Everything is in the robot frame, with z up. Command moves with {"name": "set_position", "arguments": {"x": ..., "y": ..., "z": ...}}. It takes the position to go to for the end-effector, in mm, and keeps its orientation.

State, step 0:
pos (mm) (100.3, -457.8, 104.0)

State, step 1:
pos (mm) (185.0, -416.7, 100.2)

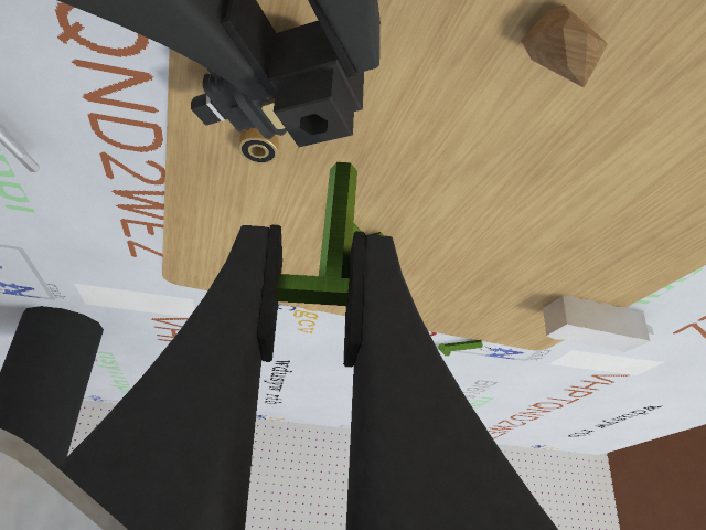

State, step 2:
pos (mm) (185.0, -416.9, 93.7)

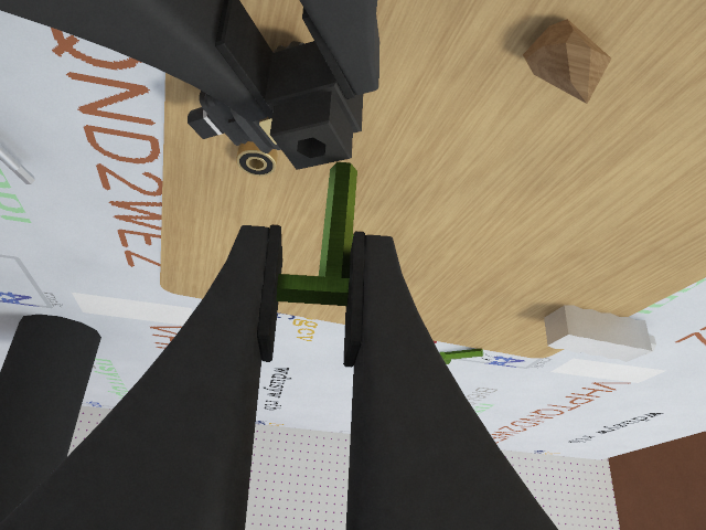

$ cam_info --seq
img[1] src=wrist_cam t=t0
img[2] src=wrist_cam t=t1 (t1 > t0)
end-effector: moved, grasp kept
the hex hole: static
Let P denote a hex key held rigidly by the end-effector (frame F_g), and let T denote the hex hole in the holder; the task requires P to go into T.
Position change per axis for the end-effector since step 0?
(84.7, 40.9, -10.3)

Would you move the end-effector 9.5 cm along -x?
{"name": "set_position", "arguments": {"x": 90.0, "y": -416.9, "z": 93.7}}
